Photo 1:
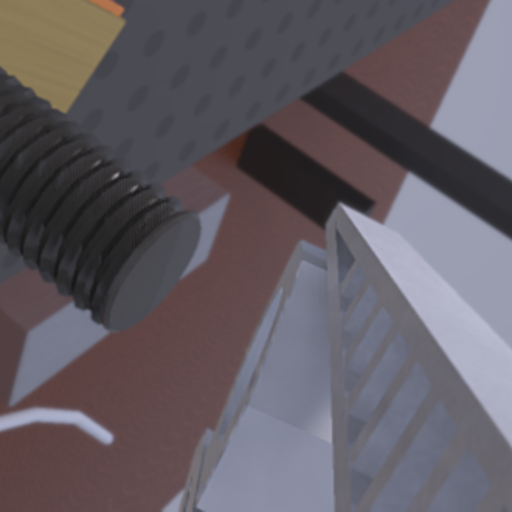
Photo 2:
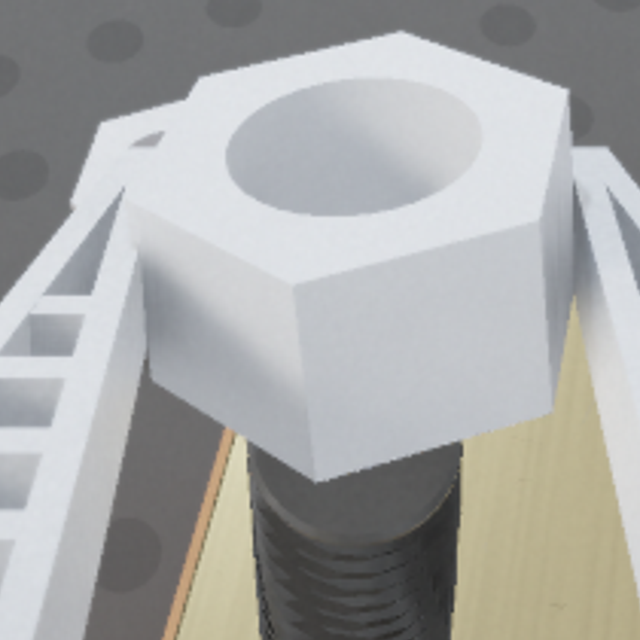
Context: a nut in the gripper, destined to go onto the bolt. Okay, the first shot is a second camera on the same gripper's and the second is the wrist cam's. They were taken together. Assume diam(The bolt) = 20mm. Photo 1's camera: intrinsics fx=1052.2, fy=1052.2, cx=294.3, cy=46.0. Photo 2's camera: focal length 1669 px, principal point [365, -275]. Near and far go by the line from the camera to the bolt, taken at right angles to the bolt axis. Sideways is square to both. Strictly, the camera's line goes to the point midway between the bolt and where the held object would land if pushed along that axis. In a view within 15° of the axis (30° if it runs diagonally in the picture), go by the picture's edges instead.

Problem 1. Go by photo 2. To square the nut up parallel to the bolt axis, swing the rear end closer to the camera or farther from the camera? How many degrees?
21.0° closer
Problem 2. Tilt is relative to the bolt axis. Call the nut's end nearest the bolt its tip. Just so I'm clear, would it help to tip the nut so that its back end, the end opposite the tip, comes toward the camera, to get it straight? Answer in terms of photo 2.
Yes
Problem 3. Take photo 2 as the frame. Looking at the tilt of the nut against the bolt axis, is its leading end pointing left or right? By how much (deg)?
5.2° right
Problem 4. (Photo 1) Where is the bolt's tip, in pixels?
[157, 274]
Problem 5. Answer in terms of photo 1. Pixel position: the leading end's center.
[250, 362]
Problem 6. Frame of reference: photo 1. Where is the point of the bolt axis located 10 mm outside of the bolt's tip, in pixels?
[213, 319]
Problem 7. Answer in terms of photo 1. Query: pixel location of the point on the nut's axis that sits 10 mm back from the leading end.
[321, 394]
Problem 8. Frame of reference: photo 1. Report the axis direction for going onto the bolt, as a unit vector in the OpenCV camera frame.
[-0.79, -0.51, 0.34]
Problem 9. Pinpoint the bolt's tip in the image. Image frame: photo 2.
[354, 433]
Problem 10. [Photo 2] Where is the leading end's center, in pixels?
[373, 323]
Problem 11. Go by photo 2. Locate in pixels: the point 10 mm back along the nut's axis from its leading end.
[361, 218]
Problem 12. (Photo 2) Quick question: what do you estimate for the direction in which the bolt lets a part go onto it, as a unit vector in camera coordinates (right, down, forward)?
[0.00, 0.79, 0.61]
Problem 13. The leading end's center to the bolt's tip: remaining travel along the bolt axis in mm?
17.2 mm
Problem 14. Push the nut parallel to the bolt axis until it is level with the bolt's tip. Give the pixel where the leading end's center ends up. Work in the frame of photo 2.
[372, 433]
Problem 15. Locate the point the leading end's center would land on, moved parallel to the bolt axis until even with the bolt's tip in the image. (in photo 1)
[151, 284]
